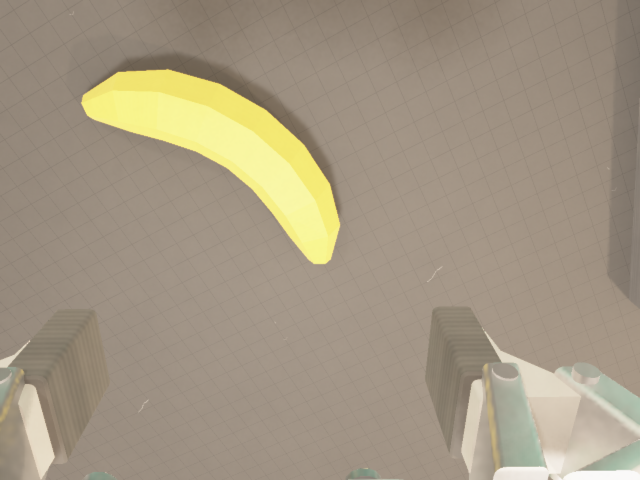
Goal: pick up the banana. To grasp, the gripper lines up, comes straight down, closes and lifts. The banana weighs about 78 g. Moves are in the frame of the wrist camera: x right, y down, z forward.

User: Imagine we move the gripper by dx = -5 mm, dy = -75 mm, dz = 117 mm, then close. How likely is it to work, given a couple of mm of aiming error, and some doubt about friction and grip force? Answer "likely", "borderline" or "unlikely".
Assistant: unlikely

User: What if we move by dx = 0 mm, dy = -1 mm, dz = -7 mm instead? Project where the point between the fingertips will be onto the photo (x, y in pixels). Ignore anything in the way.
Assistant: [264, 346]

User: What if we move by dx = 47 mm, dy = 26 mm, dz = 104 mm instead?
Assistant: [397, 355]

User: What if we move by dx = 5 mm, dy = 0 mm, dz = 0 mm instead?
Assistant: [286, 346]

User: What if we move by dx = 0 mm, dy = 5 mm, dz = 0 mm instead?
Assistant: [267, 368]

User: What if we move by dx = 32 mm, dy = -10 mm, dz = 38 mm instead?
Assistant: [380, 289]

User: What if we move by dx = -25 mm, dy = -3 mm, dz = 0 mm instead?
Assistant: [162, 333]
